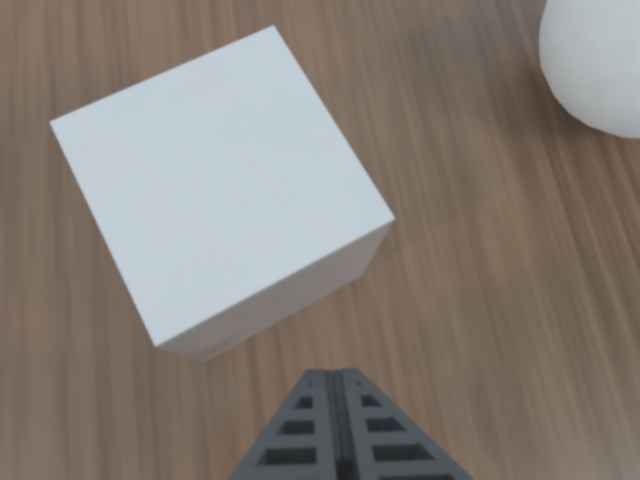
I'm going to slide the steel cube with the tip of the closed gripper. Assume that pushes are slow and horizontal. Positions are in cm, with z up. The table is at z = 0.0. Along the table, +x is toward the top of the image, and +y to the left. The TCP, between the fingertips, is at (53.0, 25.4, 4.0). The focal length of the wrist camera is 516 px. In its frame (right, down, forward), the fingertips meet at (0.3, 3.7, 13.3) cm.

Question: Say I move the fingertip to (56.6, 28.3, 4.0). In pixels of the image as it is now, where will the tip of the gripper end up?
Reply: (223, 246)

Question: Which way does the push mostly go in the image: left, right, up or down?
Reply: up

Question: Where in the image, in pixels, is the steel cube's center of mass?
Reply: (234, 212)

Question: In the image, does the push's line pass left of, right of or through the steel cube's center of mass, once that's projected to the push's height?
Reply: Left of it

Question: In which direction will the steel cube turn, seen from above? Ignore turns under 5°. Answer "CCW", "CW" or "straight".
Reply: CW

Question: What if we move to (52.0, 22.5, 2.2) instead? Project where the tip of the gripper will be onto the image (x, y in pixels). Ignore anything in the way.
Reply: (427, 420)

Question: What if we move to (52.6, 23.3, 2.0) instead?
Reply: (398, 399)
